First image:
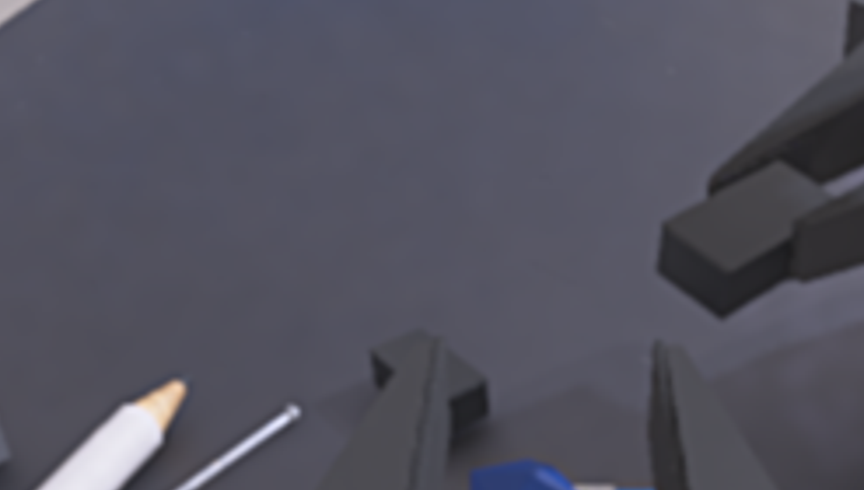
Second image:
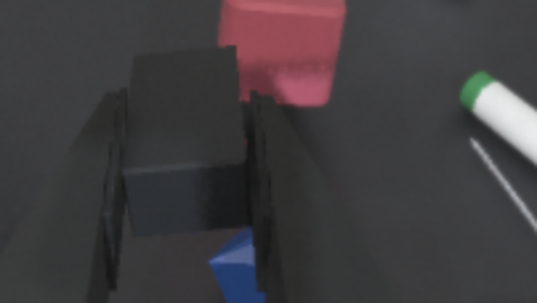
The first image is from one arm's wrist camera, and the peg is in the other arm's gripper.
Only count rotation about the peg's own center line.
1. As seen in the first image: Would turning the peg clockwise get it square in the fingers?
no

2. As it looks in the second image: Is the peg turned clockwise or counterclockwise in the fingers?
counterclockwise

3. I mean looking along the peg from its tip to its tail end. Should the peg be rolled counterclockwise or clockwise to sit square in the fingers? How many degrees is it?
counterclockwise, 7°

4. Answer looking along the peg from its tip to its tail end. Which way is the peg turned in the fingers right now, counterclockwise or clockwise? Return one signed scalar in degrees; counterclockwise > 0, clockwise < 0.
-7

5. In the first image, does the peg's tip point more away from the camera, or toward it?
toward
